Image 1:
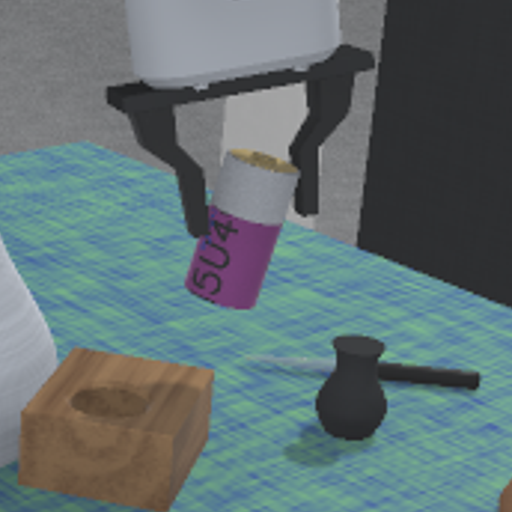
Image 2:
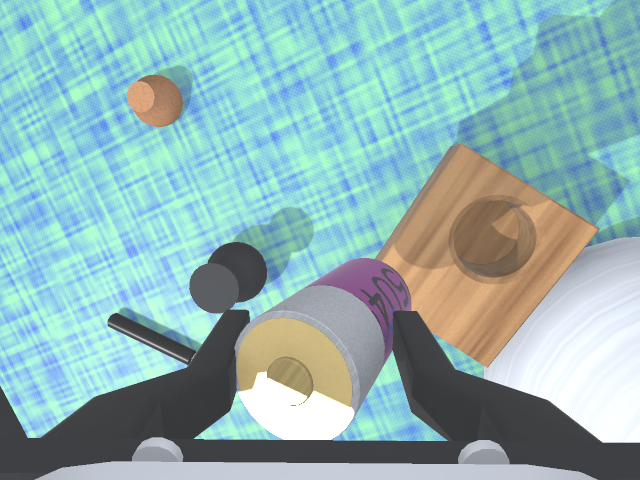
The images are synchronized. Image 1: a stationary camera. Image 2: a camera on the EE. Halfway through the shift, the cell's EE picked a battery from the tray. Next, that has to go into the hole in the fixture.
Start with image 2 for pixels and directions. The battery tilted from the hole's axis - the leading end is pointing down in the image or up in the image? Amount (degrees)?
Down, 1°
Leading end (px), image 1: (219, 295)
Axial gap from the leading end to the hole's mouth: 30.9 mm
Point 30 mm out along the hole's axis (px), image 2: (522, 260)
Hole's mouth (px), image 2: (495, 240)
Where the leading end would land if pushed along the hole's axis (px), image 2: (371, 274)
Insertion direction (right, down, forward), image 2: [0.16, -0.18, 0.97]
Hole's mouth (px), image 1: (109, 398)
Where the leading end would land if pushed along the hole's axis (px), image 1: (212, 375)
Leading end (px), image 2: (367, 301)
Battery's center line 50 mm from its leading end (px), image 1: (263, 160)

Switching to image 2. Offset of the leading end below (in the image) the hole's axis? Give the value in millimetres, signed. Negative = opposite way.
13.6

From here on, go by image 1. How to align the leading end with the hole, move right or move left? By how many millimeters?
Left, 35.1 mm

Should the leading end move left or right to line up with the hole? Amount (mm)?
Left, 35.1 mm

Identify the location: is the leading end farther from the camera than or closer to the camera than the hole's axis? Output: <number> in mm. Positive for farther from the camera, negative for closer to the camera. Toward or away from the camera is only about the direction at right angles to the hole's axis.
26.4

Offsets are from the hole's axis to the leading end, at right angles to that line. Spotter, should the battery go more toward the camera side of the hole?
Yes
